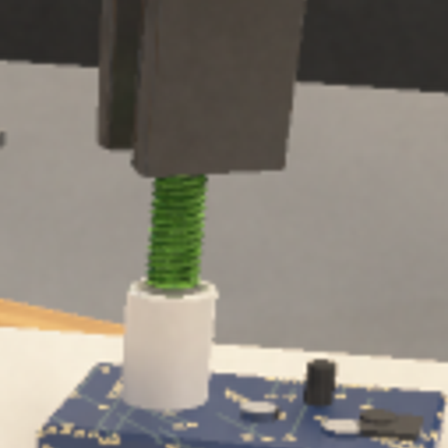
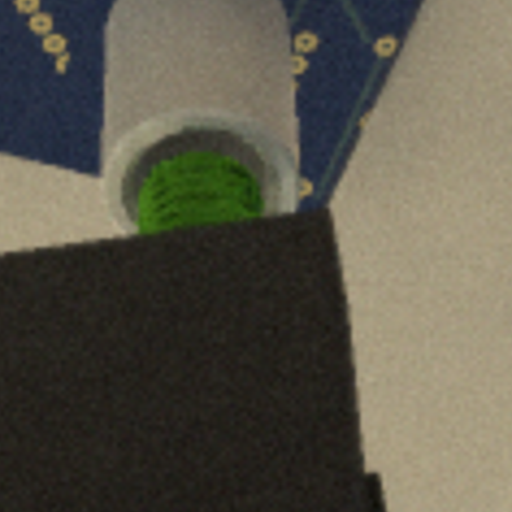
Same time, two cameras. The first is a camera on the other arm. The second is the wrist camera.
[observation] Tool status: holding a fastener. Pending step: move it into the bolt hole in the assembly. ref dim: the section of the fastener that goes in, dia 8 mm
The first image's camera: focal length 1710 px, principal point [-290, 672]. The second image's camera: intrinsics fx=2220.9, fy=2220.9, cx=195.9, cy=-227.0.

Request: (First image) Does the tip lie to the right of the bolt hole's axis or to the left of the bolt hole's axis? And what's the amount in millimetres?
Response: 0.0 mm
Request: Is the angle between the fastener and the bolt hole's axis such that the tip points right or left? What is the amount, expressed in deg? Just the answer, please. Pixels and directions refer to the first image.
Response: 0°
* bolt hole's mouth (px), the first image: [171, 287]
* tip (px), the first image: [172, 283]
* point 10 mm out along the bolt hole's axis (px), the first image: [177, 218]
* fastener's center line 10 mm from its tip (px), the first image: [177, 213]
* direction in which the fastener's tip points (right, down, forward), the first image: [0.05, 0.89, 0.45]
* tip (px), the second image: [200, 197]
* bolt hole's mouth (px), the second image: [200, 190]
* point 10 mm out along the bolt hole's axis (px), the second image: [203, 301]
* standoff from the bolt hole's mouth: 0.6 mm
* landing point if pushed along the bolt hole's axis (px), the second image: [200, 190]
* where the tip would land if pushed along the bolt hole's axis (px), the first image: [172, 287]
